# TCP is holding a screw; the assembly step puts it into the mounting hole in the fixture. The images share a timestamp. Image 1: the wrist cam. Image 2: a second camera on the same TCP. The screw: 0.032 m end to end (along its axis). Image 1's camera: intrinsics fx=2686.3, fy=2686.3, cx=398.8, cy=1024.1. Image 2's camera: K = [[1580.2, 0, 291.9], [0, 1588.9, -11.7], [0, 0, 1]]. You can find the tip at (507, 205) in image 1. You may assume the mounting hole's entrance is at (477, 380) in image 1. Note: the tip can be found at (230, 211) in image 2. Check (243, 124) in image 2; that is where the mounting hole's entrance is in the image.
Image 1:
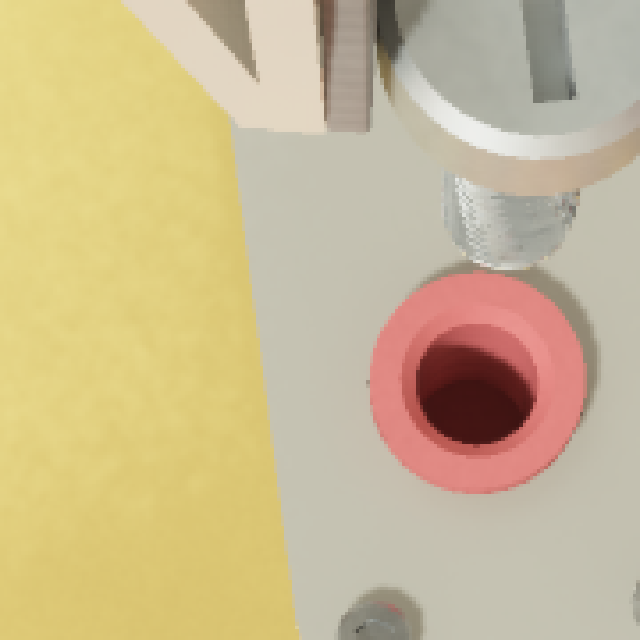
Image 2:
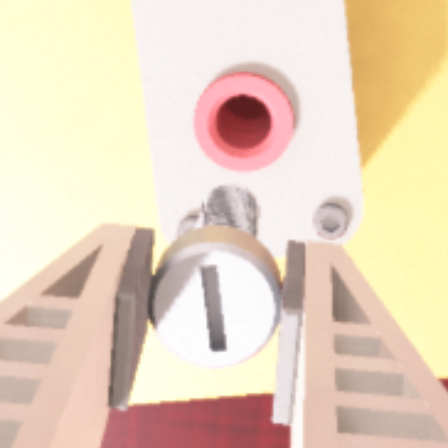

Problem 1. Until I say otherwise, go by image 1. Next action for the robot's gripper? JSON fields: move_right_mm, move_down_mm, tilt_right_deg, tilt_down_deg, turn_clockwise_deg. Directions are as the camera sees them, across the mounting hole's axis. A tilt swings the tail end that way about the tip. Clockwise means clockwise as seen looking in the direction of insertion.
{"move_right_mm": -0.3, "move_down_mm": 0.2, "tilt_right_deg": 0, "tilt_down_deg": 0, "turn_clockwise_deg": 0}
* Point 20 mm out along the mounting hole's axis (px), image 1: (488, 304)
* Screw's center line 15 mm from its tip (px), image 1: (521, 115)
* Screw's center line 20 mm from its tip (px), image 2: (220, 269)
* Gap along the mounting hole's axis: 39.9 mm
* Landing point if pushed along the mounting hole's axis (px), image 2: (245, 123)
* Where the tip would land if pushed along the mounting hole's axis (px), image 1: (482, 378)

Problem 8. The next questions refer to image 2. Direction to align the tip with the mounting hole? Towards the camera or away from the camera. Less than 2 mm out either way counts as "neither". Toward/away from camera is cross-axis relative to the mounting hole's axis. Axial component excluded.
neither
